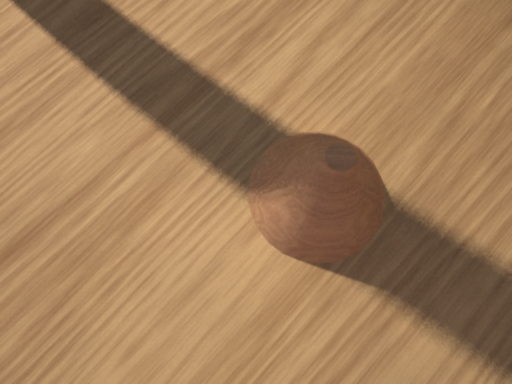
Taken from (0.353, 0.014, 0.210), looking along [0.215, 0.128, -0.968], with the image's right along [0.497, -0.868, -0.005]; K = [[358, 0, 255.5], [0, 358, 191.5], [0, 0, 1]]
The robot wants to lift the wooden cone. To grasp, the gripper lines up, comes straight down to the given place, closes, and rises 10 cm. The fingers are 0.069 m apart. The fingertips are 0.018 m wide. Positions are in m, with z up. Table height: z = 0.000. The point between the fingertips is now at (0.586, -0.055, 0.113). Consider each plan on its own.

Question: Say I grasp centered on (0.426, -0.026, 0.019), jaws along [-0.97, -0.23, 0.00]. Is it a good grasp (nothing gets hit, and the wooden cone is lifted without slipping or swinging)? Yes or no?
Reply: No

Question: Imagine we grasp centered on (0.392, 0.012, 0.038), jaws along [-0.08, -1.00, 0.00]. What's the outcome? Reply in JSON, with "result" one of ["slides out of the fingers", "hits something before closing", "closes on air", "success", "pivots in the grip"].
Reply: {"result": "slides out of the fingers"}
